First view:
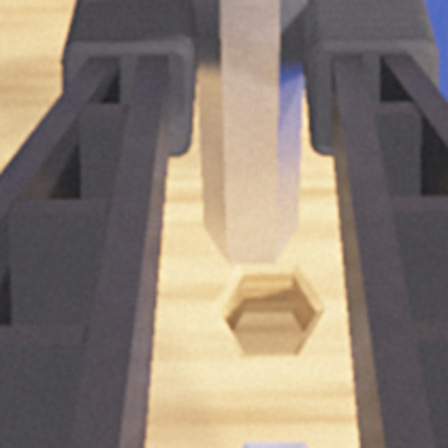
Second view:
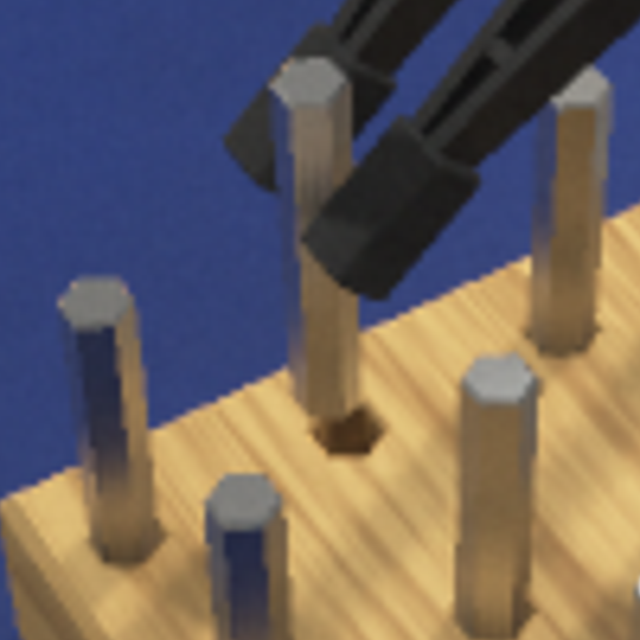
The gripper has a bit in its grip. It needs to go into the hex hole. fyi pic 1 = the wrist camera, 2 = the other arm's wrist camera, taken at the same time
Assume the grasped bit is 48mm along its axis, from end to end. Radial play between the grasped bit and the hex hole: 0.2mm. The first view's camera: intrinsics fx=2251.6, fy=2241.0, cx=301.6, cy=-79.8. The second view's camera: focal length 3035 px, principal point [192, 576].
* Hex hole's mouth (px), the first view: [268, 309]
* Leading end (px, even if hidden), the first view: [251, 228]
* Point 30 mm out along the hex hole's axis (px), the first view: [269, 148]
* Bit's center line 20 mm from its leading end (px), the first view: [250, 112]
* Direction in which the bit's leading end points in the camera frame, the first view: [-0.02, 0.55, 0.83]
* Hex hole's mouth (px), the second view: [347, 429]
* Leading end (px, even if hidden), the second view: [326, 397]
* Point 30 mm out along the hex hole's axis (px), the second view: [342, 245]
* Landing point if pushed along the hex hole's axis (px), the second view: [328, 449]
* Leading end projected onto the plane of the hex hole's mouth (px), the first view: [251, 273]
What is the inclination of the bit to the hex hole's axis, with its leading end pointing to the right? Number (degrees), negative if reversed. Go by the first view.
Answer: 0
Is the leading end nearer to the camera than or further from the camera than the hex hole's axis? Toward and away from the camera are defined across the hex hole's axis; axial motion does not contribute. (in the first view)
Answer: Further
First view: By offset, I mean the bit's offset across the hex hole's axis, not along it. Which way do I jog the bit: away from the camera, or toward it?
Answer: toward
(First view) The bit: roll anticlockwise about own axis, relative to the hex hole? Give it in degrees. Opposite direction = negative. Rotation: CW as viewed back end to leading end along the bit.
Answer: 0
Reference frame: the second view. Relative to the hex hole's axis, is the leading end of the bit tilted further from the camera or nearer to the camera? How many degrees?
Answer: 0 deg
